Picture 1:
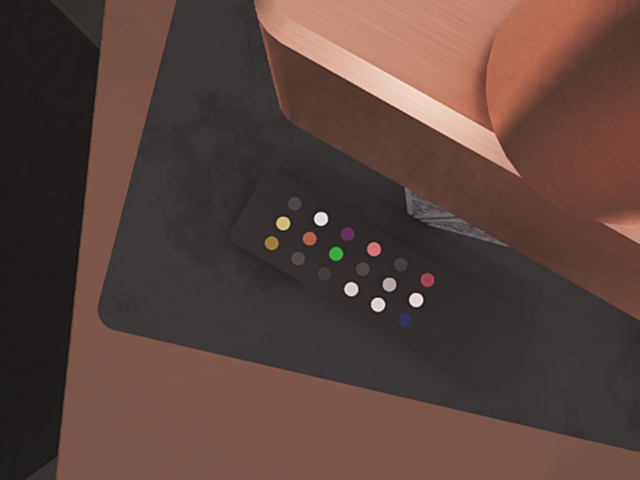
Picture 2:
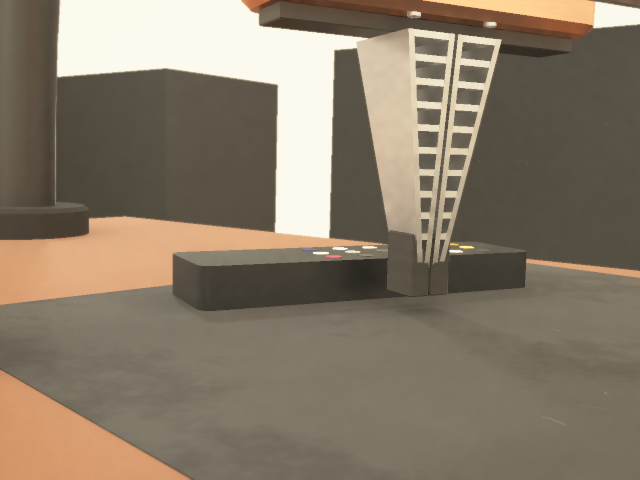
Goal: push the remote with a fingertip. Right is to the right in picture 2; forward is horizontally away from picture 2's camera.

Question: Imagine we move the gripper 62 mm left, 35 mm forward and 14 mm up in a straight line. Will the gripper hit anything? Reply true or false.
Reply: true
